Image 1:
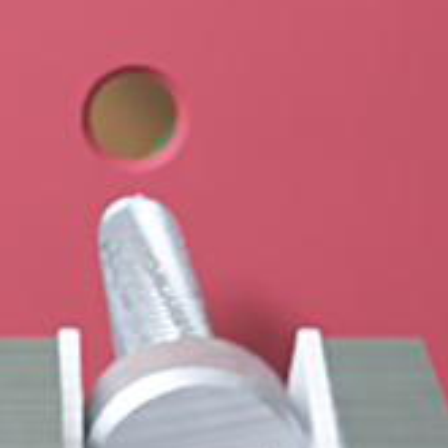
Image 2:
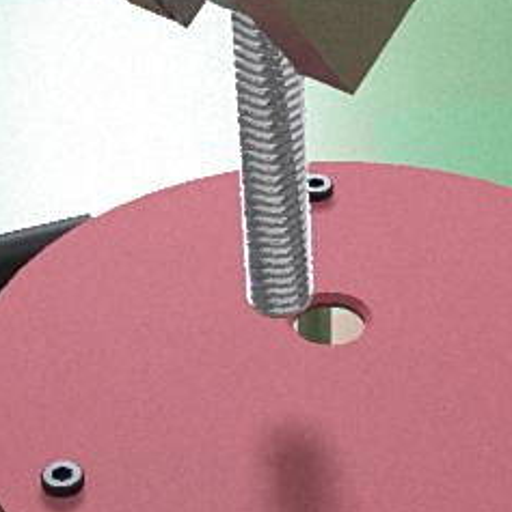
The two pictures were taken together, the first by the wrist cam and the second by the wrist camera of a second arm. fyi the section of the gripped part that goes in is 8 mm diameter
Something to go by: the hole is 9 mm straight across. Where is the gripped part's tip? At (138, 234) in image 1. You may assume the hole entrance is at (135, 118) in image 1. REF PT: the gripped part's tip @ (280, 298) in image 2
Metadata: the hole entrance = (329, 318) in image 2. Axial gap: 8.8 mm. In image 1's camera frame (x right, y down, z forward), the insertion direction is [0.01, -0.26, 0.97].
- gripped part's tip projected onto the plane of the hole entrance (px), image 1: (133, 214)
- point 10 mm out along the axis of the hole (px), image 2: (330, 253)
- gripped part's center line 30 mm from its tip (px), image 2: (270, 97)

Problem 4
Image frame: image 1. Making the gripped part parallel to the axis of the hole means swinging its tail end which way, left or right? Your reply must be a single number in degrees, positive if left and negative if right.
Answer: 1
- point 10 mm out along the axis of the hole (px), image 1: (141, 135)
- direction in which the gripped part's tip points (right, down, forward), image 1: [0.00, -0.34, 0.94]

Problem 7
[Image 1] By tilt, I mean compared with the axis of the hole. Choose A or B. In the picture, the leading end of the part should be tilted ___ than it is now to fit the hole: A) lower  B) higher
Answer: A

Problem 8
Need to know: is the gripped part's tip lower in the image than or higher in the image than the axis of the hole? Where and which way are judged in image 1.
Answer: lower

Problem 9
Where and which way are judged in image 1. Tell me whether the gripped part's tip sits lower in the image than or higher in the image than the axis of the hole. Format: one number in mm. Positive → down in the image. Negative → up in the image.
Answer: 9.9
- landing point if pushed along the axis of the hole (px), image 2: (280, 356)

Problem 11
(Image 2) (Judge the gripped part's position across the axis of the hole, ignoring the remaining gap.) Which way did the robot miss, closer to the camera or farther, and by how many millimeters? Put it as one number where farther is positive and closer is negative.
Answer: -7.9 mm
